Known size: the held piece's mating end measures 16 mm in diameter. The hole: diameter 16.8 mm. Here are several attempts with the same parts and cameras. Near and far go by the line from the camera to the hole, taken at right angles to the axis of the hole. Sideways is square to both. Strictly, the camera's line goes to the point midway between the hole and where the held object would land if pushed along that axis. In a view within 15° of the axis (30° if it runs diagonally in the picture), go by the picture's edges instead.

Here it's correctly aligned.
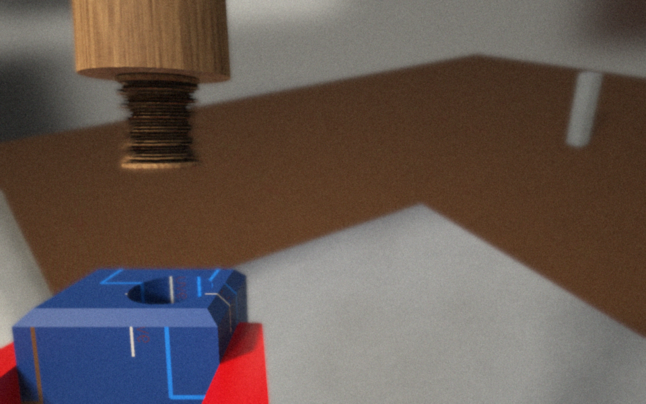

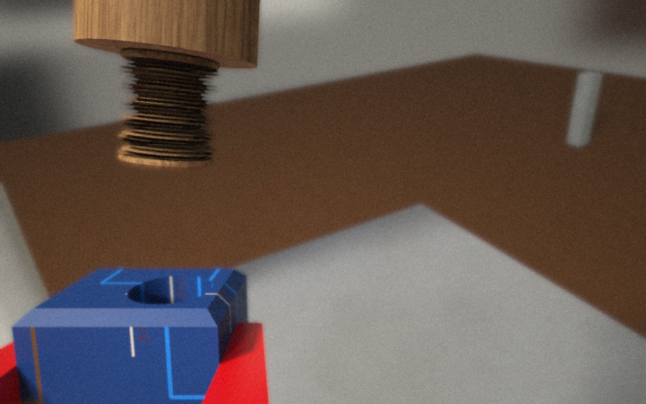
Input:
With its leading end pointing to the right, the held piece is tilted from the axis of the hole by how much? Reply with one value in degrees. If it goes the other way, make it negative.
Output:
-5

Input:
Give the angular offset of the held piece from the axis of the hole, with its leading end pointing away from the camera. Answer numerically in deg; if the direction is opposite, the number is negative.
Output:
+4
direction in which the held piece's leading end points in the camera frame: [-0.10, 0.98, 0.19]

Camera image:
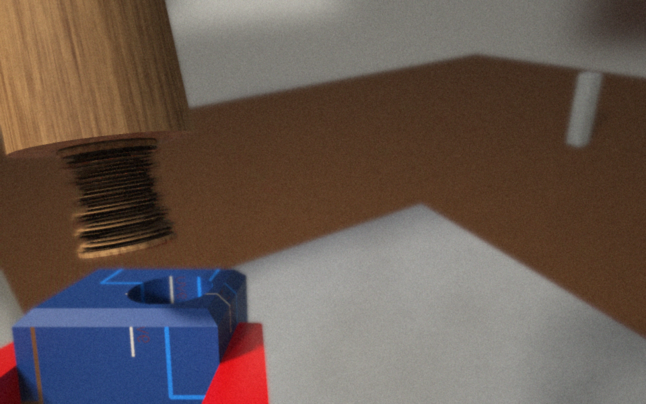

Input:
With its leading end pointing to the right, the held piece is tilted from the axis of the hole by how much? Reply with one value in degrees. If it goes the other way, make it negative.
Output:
+7

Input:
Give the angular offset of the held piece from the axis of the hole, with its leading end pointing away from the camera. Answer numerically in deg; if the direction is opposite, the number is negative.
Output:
-6
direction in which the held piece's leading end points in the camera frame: [0.16, 0.98, 0.11]

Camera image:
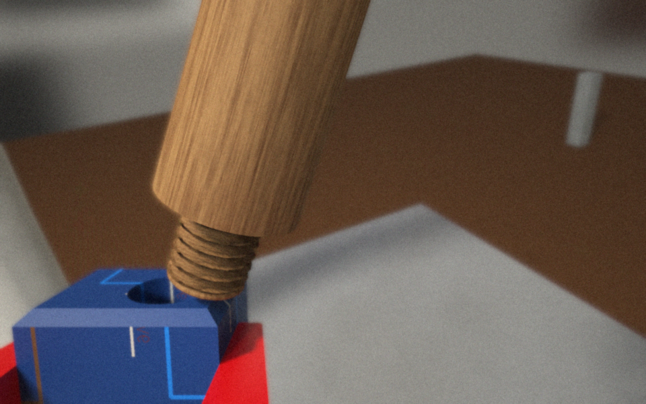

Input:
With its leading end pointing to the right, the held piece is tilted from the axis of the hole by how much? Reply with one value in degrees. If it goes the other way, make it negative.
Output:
-16

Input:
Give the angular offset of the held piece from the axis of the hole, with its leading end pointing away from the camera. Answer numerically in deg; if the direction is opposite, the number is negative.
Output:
+15
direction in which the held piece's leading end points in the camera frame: [-0.33, 0.89, 0.30]

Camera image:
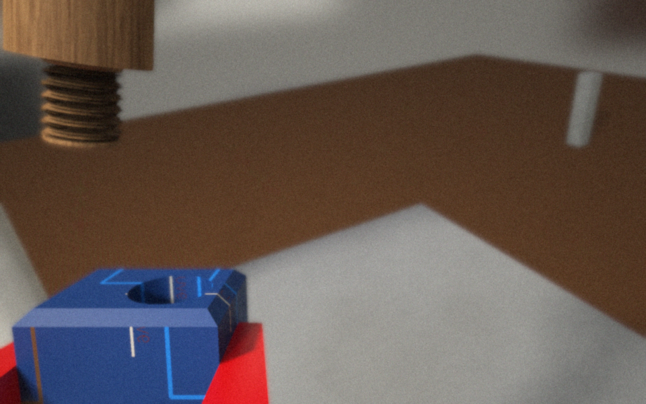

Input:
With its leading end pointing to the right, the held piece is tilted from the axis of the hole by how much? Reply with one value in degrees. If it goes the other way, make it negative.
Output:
-5

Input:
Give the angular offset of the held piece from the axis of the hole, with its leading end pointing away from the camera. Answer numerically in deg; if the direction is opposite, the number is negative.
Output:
+10
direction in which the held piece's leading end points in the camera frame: [-0.16, 0.95, 0.28]
